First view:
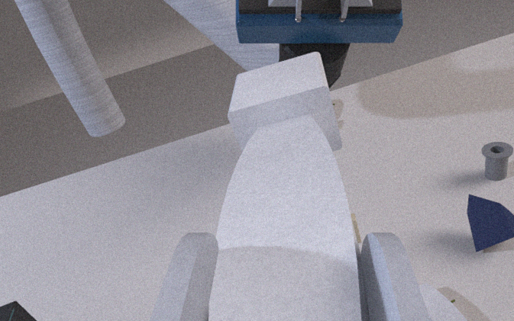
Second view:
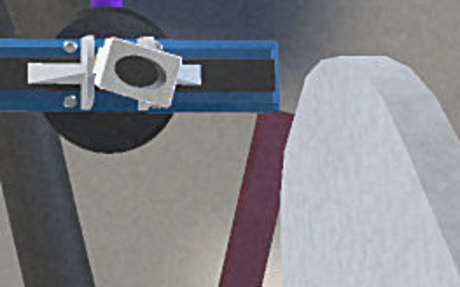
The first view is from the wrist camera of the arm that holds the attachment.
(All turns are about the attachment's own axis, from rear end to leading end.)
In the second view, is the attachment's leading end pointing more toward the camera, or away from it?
Toward

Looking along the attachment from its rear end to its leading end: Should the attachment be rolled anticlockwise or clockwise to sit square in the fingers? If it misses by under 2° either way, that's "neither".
Clockwise

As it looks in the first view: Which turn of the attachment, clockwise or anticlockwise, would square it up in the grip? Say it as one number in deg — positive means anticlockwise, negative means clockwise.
-16
